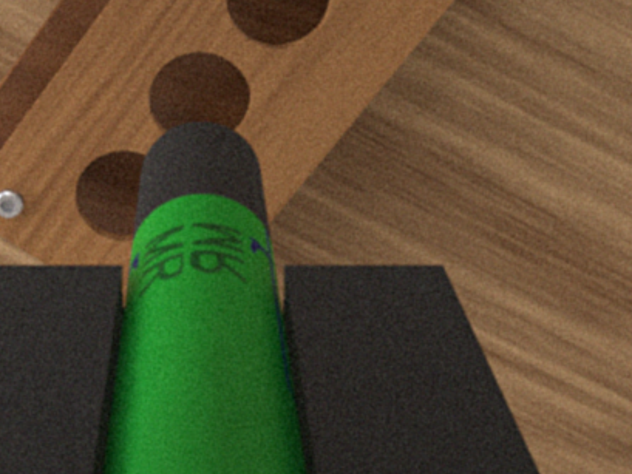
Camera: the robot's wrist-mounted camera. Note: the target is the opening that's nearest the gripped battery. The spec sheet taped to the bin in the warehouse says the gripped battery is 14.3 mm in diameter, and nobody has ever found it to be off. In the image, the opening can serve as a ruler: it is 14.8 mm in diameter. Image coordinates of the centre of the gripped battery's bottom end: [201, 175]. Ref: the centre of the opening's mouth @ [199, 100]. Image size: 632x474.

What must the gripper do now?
It's lined up and straight, so push it straight in.

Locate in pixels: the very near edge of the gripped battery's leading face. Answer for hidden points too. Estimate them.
[201, 120]

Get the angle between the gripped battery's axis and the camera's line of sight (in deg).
29°

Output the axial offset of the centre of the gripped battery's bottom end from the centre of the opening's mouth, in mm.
21.6 mm

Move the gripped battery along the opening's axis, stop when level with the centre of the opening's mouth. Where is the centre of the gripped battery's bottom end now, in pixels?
[200, 100]
